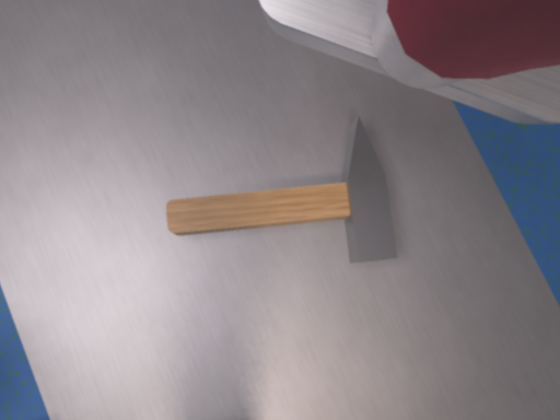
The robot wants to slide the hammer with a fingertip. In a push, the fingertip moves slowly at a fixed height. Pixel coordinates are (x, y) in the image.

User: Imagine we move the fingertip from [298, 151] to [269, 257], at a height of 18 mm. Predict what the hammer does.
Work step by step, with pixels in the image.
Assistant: In the image, it goes mostly down.
The center of mass is at [356, 204].
The push's line passes left of the center of mass.
Pushing down, left of the center of mass, turns it counterclockwise.
Answer: It slides, and turns counterclockwise by about 45° (seen from above).
